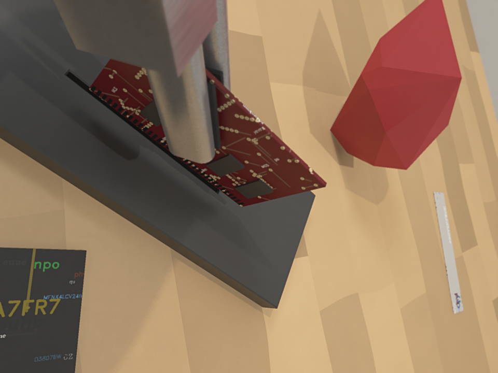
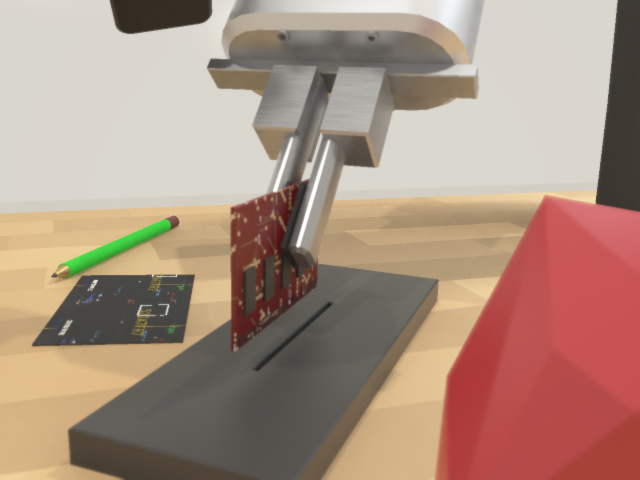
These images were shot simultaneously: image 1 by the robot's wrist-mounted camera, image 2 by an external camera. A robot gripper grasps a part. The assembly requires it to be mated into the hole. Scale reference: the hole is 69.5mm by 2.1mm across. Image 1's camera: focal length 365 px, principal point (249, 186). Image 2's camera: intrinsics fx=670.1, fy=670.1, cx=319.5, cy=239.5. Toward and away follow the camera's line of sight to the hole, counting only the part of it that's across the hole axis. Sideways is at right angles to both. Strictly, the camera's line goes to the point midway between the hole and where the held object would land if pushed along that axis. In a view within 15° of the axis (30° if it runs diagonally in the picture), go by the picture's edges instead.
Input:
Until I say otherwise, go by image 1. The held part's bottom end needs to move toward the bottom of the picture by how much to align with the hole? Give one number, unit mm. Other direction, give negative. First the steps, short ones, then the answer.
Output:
Leading end at (174, 153), hole at (152, 138)
Gap along the axis ≈ 8.3 mm
Pushed straight in, it lands at (164, 158)
Its miss has a component of 23.5 px toward the bottom of the picture
Scale that way ≈ 2.72 px/mm
Offset = 23.5 / 2.72 = 8.6 mm
=> -8.6
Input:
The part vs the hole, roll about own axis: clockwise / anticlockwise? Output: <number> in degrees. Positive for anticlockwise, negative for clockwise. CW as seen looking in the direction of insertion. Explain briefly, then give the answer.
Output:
Across its leading end, its midline runs from (93, 90) to (239, 203)
Matched to the hole, that would run from (94, 89) to (239, 204)
So it's rolled about 1° anticlockwise
=> 1
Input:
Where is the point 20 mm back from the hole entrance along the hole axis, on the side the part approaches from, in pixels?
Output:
(177, 121)
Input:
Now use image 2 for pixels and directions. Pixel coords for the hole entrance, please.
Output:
(297, 331)
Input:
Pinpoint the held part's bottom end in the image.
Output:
(279, 314)
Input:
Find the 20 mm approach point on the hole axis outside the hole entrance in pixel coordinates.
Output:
(299, 277)
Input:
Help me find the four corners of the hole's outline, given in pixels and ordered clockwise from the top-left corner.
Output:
(252, 368), (327, 302), (332, 303), (258, 369)
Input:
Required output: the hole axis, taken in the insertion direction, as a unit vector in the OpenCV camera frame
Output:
[-0.03, 0.97, 0.24]
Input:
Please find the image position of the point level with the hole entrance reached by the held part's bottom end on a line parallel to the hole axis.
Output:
(279, 337)
